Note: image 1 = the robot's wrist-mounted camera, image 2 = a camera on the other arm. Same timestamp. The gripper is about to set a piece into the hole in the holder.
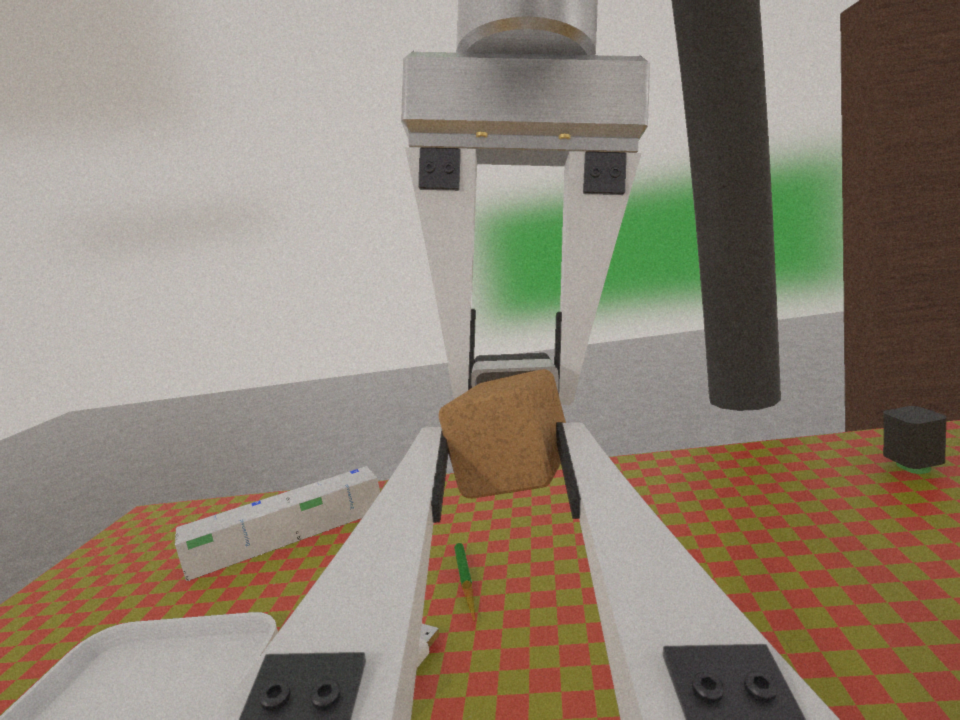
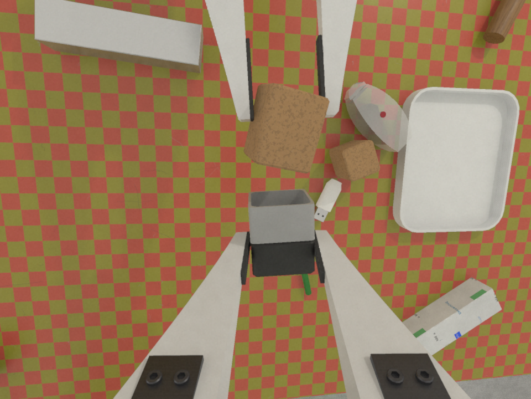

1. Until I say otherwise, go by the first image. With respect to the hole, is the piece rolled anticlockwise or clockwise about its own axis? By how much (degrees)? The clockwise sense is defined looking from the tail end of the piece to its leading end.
13.3 degrees anticlockwise
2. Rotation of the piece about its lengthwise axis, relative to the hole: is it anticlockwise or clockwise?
anticlockwise
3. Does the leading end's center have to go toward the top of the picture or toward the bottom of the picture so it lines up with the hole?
down
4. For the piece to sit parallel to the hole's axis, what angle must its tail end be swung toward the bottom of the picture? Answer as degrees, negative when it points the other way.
0.0
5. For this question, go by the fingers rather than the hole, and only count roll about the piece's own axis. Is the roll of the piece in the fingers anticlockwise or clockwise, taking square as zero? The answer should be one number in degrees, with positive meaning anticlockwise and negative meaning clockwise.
13.5
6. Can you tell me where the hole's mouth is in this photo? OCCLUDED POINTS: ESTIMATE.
(515, 410)
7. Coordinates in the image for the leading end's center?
(522, 416)
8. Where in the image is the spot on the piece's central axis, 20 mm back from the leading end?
(507, 431)
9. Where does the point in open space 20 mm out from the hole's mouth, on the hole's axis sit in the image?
(518, 424)
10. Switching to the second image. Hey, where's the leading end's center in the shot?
(274, 163)
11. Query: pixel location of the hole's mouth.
(278, 197)
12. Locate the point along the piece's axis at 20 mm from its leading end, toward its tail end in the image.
(284, 125)
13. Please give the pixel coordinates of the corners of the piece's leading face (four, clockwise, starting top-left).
(244, 153), (290, 162), (308, 174), (256, 163)
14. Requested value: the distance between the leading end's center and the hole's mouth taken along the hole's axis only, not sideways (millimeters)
19.3
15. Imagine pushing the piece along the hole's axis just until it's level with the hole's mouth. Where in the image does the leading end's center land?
(276, 198)
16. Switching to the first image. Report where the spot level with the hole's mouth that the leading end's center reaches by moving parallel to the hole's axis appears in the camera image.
(519, 403)
